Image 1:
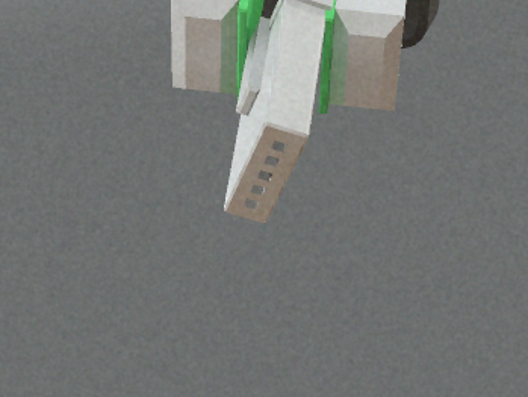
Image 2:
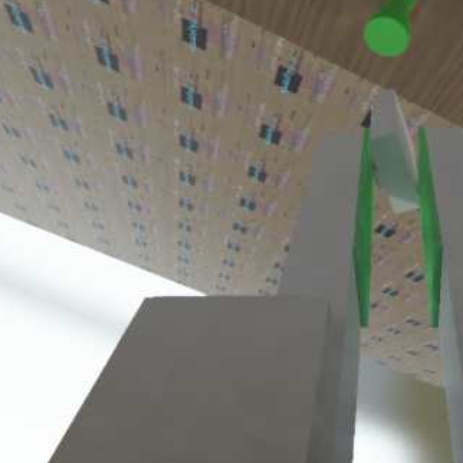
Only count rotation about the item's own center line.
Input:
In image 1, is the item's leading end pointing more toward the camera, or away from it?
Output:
toward
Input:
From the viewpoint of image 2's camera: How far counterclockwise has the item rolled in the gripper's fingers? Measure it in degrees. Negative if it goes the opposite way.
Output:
16
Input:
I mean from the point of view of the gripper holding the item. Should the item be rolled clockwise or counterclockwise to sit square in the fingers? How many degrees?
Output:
clockwise, 16°
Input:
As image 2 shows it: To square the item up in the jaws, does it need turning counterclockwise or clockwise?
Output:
clockwise
